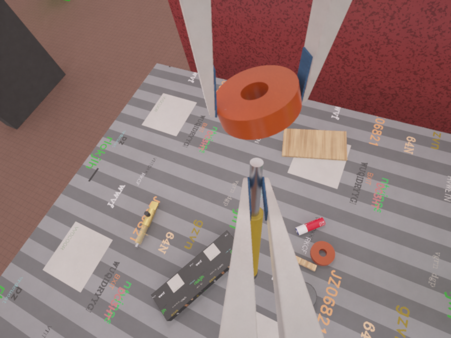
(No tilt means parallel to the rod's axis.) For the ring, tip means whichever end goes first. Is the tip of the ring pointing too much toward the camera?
No
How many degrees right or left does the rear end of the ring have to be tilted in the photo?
15.3° right.
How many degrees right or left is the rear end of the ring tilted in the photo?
15.3° left.
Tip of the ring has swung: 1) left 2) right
2
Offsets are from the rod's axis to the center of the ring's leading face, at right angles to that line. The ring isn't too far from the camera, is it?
Yes, it is.
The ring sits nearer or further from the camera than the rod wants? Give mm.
Further, 6.7 mm.
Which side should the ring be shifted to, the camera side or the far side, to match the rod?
The camera side, 6.7 mm.
